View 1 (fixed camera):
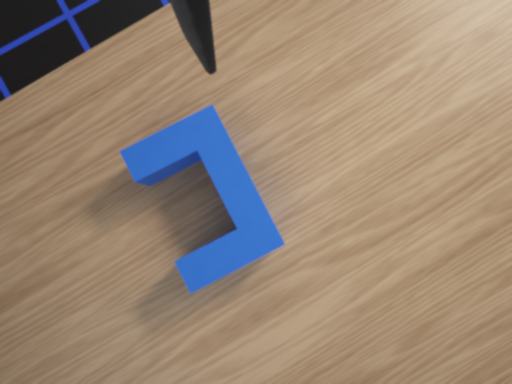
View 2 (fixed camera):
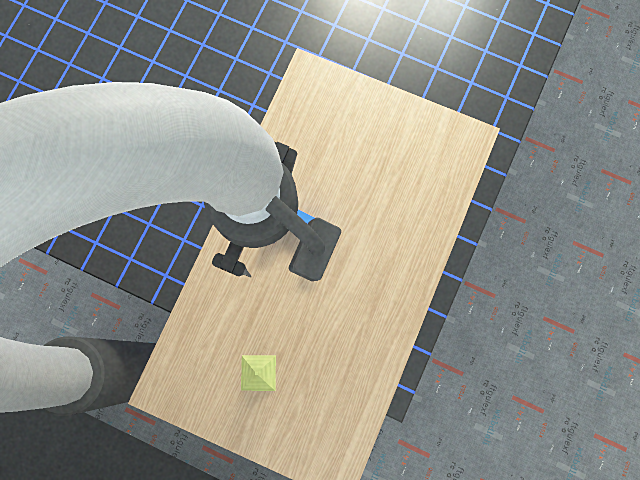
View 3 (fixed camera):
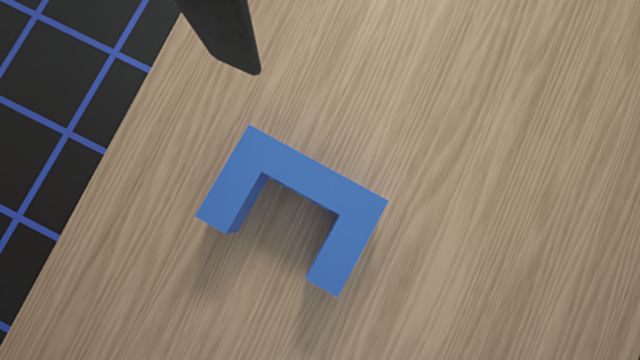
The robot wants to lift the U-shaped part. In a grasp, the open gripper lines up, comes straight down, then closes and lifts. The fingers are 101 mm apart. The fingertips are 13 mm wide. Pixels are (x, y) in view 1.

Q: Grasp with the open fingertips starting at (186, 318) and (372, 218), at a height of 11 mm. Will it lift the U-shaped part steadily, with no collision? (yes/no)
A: no
